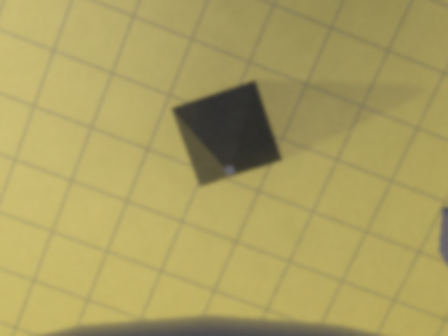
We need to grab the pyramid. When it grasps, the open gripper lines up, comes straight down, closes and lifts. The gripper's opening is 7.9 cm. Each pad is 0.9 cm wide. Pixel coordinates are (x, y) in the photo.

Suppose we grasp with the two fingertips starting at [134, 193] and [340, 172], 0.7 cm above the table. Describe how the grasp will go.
It slips out as the fingers close.
